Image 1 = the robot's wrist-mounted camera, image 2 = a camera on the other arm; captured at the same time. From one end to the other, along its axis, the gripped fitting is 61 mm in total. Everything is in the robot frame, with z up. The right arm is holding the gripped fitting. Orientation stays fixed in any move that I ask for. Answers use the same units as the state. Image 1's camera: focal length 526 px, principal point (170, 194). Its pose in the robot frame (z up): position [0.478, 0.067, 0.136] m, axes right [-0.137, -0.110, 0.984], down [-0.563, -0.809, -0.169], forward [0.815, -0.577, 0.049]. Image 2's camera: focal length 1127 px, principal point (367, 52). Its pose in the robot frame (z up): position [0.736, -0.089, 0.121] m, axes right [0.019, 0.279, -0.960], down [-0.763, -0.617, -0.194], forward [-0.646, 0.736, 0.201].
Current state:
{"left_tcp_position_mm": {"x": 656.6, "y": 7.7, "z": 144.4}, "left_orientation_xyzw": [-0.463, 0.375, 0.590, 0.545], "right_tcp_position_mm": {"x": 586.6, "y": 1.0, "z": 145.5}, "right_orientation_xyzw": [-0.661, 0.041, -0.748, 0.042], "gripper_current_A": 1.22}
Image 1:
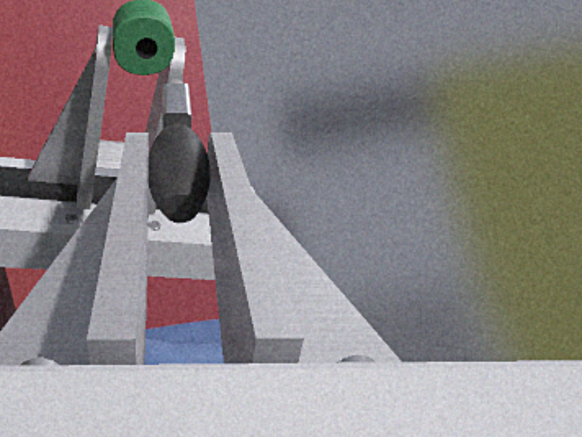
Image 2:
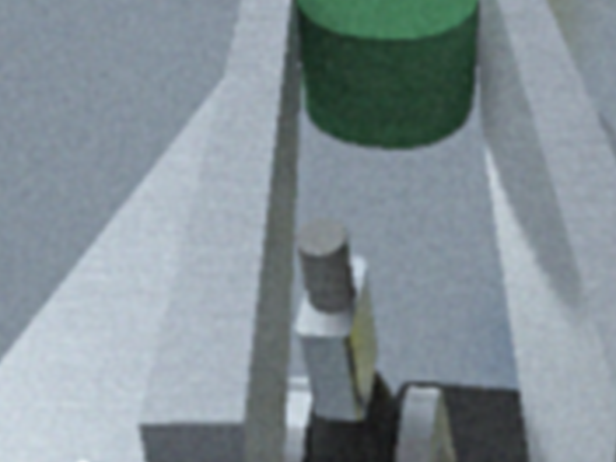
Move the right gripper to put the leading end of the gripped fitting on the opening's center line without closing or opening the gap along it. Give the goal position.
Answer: {"x": 586.7, "y": 7.0, "z": 138.9}
